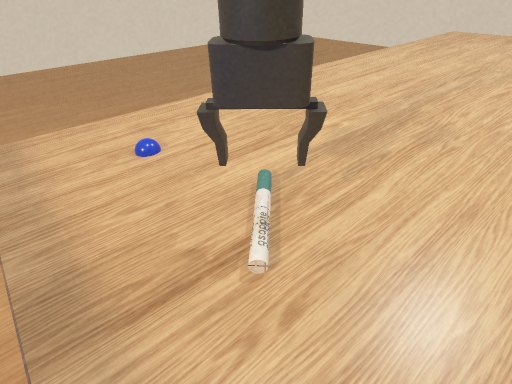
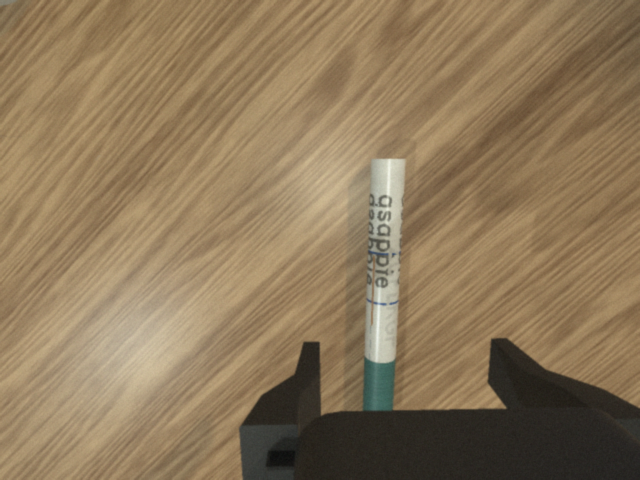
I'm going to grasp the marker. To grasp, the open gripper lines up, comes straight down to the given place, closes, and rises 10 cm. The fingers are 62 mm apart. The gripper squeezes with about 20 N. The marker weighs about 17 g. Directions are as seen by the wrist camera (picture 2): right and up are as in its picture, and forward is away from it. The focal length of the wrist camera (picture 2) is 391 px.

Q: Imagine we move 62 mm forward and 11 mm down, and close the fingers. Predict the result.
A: It's held firmly, and lifts cleanly.

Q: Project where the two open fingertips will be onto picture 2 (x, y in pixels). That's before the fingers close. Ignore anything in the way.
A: [320, 348] and [439, 345]

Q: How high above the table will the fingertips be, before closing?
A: 6 mm
